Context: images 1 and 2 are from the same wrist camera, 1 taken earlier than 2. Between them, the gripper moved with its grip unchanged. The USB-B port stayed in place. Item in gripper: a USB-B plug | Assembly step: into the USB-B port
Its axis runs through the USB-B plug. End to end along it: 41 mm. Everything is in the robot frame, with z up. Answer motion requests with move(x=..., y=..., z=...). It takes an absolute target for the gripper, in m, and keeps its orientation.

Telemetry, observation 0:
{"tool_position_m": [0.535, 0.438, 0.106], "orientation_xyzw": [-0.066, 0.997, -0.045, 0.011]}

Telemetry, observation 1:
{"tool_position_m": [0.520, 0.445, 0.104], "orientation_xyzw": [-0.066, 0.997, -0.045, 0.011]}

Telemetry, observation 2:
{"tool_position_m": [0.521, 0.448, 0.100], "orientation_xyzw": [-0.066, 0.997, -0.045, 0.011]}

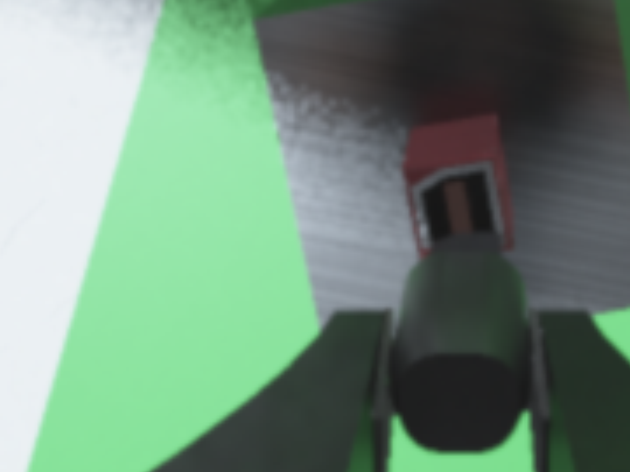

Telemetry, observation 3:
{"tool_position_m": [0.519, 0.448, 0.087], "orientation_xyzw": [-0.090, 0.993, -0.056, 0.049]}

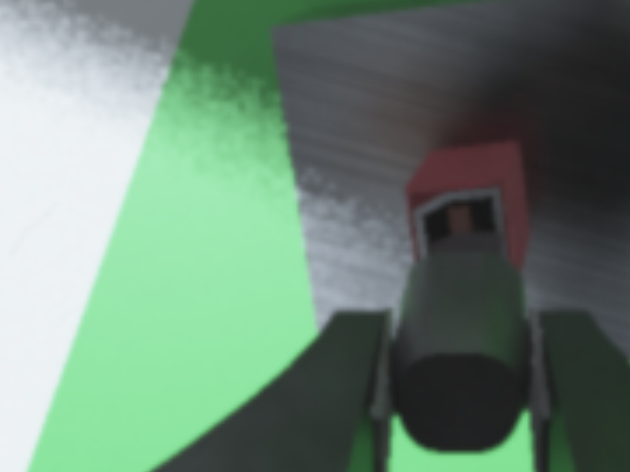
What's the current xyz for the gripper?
[0.519, 0.448, 0.087]
